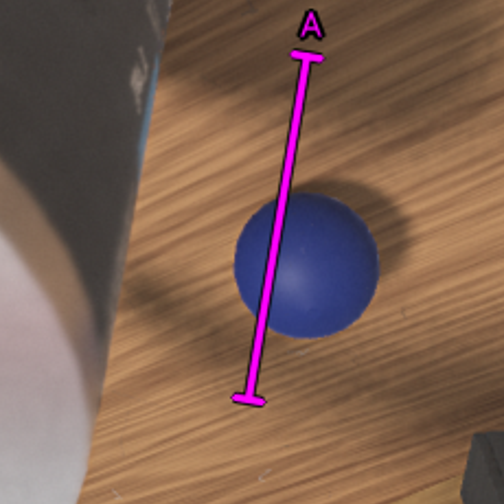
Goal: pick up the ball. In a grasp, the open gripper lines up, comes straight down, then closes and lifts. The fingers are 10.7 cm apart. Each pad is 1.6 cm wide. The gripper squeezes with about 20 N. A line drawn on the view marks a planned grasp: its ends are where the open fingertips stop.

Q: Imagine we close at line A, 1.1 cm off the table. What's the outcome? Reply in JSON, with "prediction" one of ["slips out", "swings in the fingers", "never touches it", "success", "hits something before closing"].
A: {"prediction": "success"}
